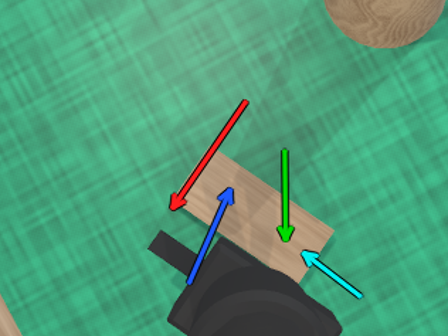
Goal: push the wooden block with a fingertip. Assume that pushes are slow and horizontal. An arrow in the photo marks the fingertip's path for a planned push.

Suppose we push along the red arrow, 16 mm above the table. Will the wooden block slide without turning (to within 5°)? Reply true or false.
false
